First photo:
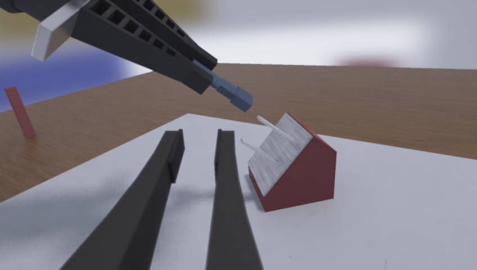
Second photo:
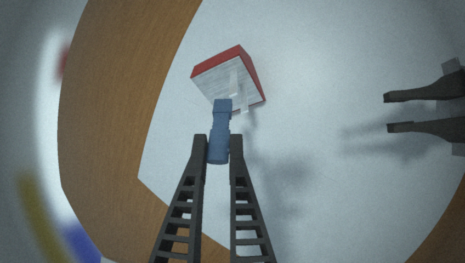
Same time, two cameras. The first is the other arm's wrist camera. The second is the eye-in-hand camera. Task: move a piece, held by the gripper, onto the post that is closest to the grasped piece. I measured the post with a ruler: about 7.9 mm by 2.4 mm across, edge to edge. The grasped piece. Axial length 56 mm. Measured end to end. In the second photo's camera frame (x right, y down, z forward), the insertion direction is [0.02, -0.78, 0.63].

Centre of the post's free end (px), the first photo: (258, 117)
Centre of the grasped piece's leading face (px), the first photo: (249, 104)
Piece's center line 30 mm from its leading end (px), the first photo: (219, 83)
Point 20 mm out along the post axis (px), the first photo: (239, 104)
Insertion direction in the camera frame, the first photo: [0.79, 0.48, 0.38]
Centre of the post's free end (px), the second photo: (233, 95)
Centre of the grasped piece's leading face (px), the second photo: (223, 102)
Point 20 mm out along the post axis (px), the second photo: (232, 110)
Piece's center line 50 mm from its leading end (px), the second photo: (217, 154)
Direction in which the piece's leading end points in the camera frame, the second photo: [0.05, -0.79, 0.62]
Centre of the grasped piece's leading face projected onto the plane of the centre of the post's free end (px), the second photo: (224, 94)
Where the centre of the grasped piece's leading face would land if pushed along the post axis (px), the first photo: (259, 111)

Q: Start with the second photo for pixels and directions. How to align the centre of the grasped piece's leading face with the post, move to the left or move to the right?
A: Right

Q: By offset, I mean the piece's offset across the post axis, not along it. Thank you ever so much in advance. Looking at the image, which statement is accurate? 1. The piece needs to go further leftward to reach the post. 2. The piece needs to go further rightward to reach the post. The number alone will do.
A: 2

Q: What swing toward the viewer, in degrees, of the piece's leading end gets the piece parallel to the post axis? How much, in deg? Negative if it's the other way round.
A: -1.2

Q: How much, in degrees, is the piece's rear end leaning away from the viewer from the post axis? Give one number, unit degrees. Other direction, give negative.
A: 1.2

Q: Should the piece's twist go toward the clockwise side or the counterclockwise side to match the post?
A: counterclockwise

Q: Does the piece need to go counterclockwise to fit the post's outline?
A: Yes
